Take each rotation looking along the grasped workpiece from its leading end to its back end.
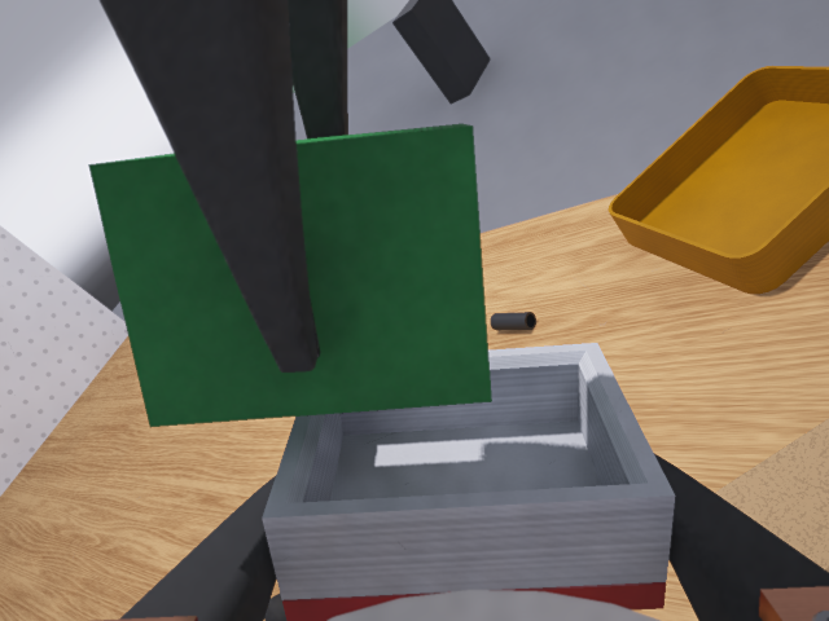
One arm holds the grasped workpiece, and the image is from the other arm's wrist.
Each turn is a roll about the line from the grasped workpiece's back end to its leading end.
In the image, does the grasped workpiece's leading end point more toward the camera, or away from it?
away
